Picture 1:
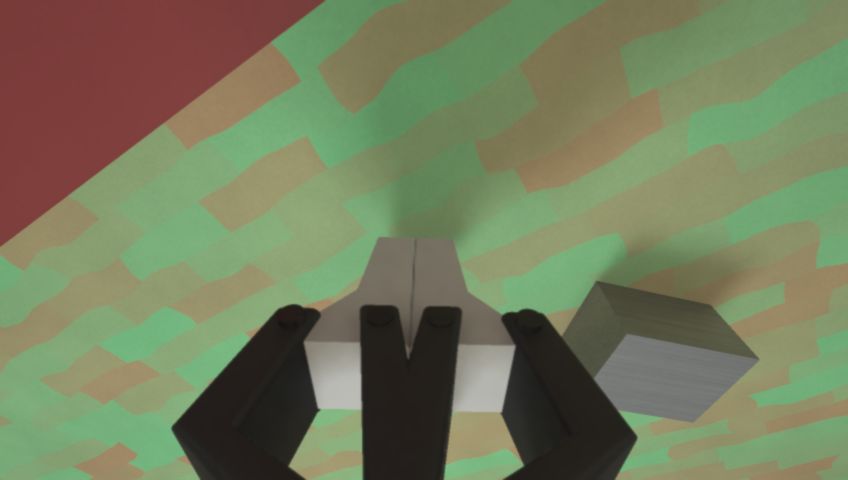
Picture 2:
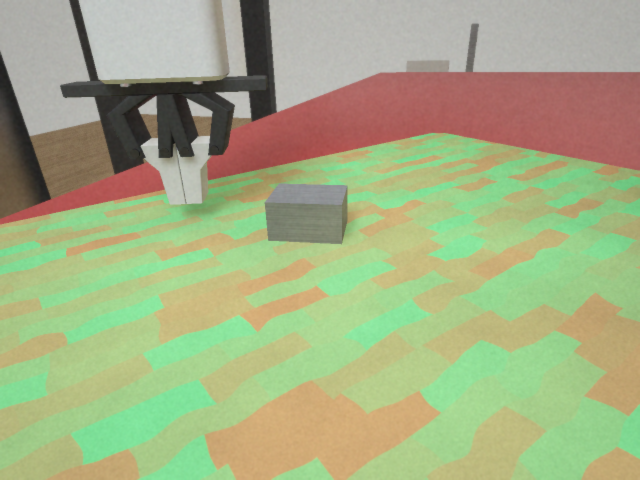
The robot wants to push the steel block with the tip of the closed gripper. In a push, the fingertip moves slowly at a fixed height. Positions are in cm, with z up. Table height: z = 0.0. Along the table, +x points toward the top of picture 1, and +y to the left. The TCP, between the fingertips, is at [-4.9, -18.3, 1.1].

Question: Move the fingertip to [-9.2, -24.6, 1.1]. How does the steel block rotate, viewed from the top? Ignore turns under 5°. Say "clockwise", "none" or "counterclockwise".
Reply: counterclockwise

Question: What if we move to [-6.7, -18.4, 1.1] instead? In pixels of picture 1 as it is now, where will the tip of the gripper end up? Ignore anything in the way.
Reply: [419, 320]
